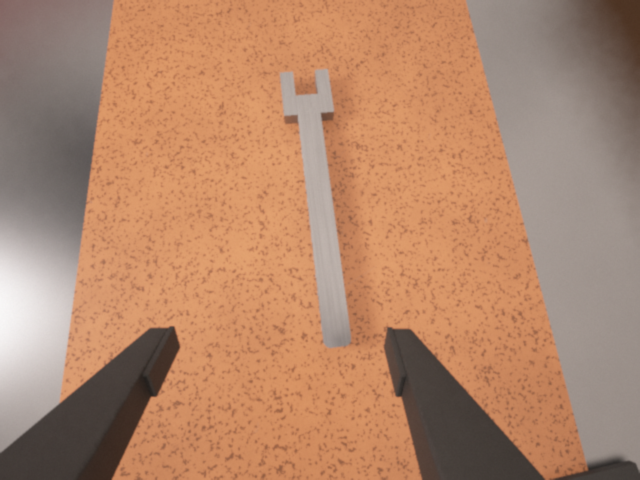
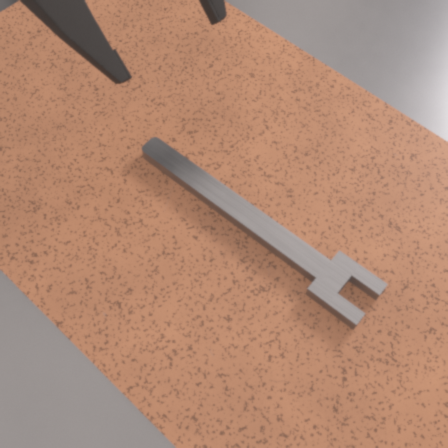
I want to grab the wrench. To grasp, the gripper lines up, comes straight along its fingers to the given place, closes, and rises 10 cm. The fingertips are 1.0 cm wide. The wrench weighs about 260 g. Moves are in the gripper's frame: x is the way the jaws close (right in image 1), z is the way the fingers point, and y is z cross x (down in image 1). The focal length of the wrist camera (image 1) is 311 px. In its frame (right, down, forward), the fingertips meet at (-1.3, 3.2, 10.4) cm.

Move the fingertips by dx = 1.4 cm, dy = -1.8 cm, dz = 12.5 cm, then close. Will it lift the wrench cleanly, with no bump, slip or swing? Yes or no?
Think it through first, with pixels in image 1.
Open fingertips: (267, 171) and (372, 173)
Their height above the table: 1.1 cm
Way in: clear.
The fingers overlap it by 0.3 cm from their tips.
Width at the pads: 1.5 cm
Once gripped, the pads press on it about 10° from head-on.
Weight: about 260 g
Center of mass: (317, 182)
The pads can hold that.
Answer: Yes
